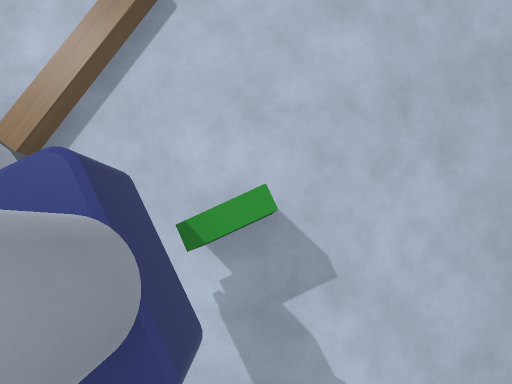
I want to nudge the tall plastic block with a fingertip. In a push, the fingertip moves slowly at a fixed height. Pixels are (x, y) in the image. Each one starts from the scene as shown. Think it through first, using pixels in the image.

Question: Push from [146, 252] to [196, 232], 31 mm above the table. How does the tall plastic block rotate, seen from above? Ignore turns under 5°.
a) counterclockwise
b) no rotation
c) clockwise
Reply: Center of mass: [231, 218]
The line of the push goes through the center of mass.
That leaves almost no lever to turn it.
Answer: b

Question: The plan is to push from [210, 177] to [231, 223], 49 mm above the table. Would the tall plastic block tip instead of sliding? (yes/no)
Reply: Center of mass: [231, 218]
The push is 49 mm up, and the edge of the base is 9 mm past the center of mass.
Tipping takes table friction over about 0.2, and most tables have more.
Answer: yes

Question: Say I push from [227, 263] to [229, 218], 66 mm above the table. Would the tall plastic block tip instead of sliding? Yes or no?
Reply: Center of mass: [231, 218]
The push is 66 mm up, and the edge of the base is 11 mm past the center of mass.
Tipping takes table friction over about 0.2, and most tables have more.
Answer: Yes
